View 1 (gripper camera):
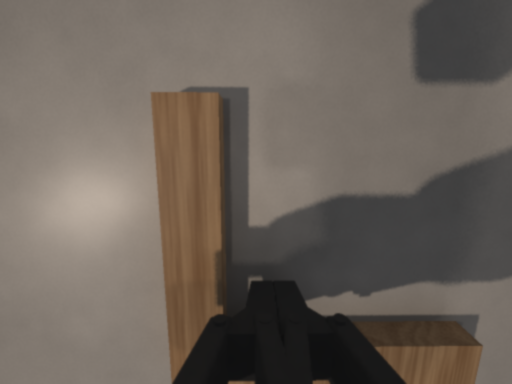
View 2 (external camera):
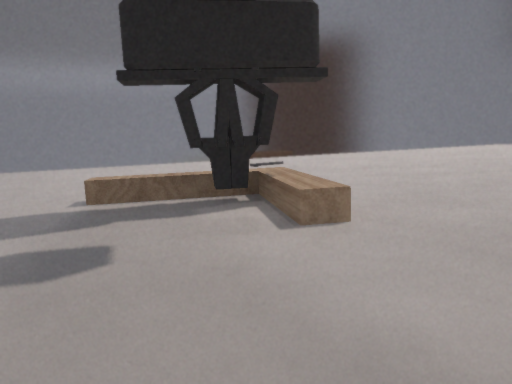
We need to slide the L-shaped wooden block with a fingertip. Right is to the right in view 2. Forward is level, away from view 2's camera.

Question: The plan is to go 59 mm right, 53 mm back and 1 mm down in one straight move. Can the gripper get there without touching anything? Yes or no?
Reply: No
